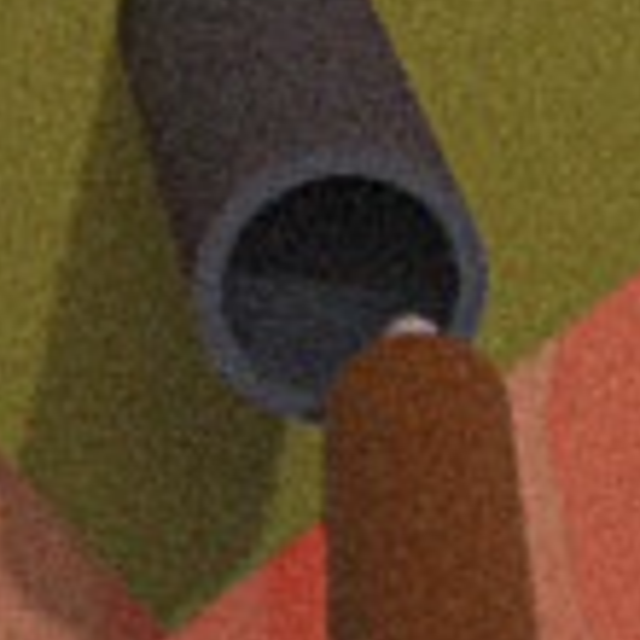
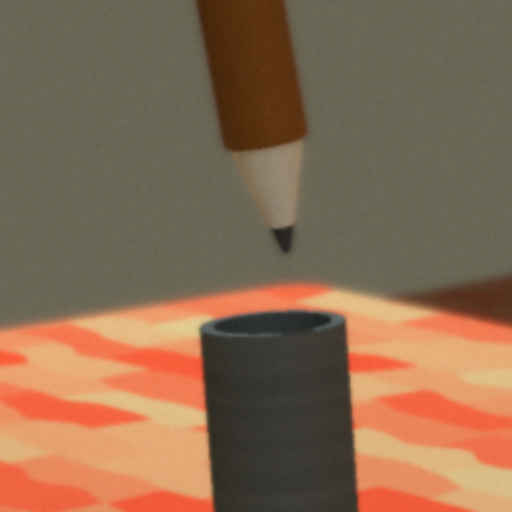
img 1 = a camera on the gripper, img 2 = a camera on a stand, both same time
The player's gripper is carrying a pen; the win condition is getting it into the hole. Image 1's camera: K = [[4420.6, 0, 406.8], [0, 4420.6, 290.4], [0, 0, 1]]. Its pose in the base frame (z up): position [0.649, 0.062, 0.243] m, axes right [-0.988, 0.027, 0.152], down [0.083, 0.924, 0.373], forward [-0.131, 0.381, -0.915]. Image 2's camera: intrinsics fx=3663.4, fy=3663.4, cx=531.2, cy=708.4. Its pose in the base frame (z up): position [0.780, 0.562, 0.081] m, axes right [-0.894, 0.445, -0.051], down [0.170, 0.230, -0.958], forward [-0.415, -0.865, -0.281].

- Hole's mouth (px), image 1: (340, 287)
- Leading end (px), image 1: (409, 318)
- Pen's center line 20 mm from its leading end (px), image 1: (420, 468)
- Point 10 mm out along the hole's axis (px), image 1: (365, 353)
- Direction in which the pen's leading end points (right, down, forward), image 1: [-0.03, -0.39, 0.92]
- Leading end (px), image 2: (286, 252)
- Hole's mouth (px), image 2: (272, 323)
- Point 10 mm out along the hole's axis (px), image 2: (266, 239)
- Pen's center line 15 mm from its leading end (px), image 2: (263, 129)
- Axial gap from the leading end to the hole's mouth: 7.9 mm
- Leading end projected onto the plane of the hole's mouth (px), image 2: (291, 318)
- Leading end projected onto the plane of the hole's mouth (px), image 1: (388, 267)

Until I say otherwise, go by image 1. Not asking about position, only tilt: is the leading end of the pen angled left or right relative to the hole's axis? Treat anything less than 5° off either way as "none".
Right

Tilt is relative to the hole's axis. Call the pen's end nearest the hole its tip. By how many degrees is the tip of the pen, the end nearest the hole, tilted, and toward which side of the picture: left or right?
7° to the right

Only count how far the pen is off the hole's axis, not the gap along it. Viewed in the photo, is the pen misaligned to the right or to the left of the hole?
Right

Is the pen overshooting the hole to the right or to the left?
right

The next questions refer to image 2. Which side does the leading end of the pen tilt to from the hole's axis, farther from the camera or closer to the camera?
Farther

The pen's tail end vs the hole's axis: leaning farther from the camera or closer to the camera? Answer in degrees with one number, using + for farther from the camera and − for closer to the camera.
-3
